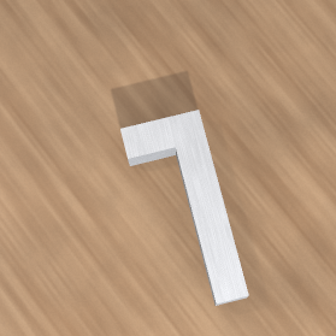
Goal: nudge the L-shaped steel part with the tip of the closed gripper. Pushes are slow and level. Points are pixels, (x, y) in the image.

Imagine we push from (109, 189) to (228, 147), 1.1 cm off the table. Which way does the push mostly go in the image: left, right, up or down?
right

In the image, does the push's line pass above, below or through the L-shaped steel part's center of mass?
Above it

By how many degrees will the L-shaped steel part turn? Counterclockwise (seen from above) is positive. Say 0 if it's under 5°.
-33
